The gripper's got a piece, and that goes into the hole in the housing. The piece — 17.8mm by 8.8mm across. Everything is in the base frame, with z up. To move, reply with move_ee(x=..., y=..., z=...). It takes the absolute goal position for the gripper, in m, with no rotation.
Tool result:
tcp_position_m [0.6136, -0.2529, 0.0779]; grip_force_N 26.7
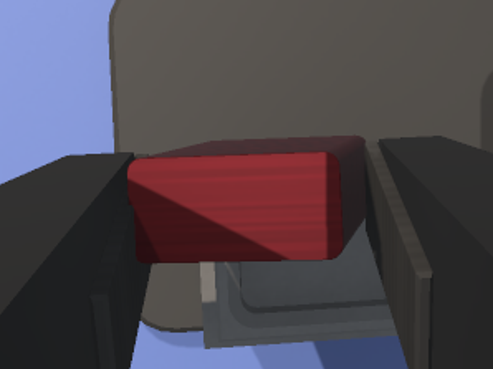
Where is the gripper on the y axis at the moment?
-0.2529 m
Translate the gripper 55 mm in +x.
move_ee(x=0.6686, y=-0.2529, z=0.0779)
